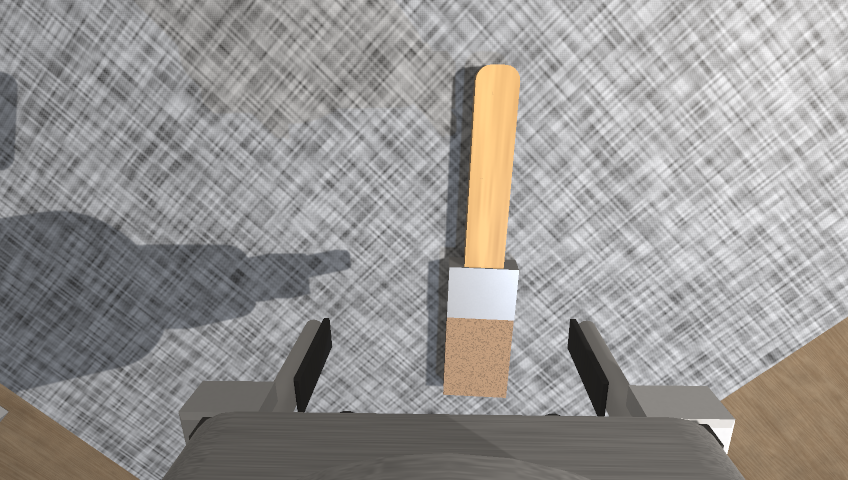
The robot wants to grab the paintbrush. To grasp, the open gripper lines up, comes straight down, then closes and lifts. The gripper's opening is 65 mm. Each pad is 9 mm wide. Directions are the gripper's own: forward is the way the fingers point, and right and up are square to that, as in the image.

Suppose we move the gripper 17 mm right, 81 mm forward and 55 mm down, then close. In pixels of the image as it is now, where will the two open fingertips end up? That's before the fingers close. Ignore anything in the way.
(416, 346) and (555, 347)

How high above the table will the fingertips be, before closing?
20 mm

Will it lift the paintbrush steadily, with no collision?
No.

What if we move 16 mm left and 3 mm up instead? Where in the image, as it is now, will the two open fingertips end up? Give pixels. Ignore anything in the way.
(275, 323) and (511, 324)

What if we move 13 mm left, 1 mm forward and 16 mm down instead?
(291, 378) and (515, 381)
